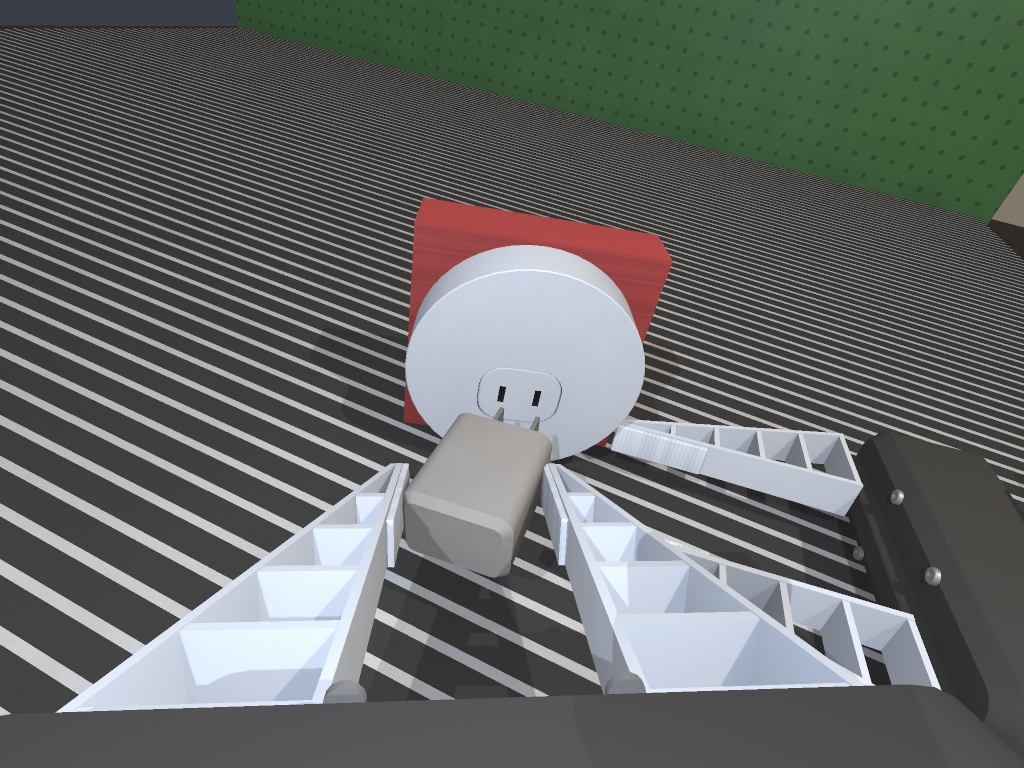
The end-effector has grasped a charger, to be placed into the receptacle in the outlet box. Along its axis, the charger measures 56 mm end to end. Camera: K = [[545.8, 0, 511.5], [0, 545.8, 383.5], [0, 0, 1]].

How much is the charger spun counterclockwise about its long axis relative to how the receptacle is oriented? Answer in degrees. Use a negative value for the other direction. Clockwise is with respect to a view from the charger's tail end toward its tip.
6
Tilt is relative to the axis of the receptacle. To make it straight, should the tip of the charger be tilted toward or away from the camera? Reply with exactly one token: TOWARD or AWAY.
TOWARD
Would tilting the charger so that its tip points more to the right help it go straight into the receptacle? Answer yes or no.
no
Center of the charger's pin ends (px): [519, 418]
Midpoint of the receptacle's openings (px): [519, 396]
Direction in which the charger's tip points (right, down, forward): [0.33, -0.52, 0.79]
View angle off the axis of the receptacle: 38°
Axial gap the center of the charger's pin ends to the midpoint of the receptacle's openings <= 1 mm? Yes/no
No
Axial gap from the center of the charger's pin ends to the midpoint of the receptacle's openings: 12 mm
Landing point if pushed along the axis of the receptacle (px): [519, 396]
